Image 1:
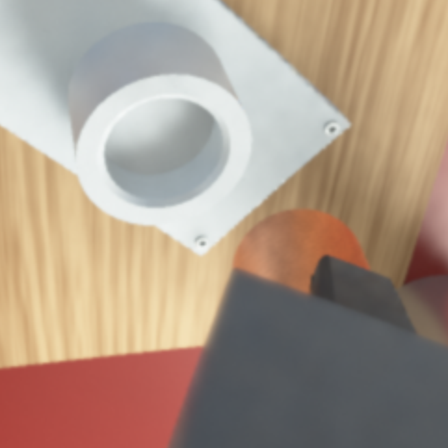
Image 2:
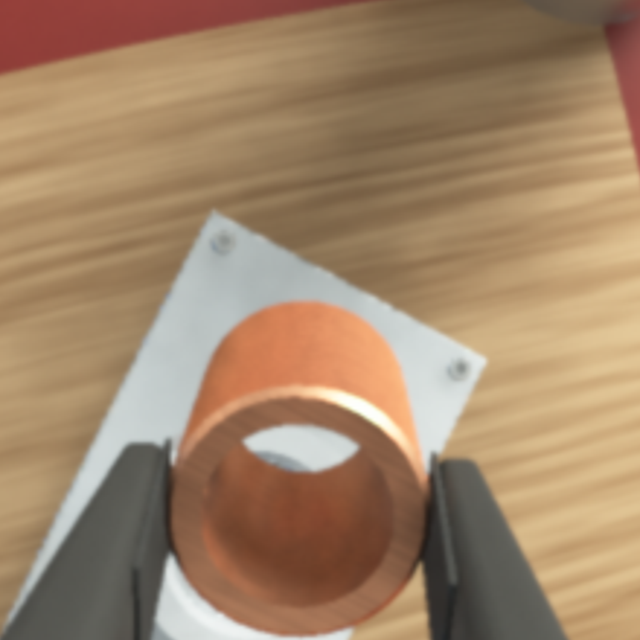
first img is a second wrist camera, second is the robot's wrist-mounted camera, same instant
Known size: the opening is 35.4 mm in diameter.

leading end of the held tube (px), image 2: [303, 401]
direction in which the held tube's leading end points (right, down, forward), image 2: [-0.02, -0.38, 0.93]
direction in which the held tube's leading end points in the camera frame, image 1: [-0.15, -0.55, 0.82]
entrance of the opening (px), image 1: [164, 153]
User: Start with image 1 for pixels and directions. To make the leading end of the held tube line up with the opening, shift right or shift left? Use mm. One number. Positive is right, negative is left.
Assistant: -23
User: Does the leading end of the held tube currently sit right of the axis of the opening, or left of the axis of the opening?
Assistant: right
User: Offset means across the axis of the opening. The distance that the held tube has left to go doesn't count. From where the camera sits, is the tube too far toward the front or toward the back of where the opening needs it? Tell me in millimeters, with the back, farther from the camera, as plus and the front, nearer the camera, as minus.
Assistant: +18 mm
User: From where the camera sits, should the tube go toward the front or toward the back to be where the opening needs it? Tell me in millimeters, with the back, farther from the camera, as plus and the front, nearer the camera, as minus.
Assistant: -18 mm
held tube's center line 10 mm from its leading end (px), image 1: [302, 287]
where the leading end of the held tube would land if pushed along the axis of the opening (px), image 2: [259, 403]
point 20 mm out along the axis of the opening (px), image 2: [271, 555]
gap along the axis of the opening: 47 mm
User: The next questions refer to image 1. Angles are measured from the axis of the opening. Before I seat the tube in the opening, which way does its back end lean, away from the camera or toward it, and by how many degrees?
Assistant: Toward the camera, by 19 degrees.
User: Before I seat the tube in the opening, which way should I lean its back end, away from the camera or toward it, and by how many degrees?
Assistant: Away from the camera, by 19 degrees.
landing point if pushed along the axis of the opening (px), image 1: [255, 171]
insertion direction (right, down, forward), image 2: [-0.23, -0.11, 0.97]
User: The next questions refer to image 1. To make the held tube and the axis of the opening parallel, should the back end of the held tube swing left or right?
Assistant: right
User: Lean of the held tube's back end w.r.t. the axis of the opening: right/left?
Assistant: left
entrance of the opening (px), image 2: [255, 545]
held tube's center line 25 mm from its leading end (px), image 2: [301, 444]
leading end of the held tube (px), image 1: [298, 271]
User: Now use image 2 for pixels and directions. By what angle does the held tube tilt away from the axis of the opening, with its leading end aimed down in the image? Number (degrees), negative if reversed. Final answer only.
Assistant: -16
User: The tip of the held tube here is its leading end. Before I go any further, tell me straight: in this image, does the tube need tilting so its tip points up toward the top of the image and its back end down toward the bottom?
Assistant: No
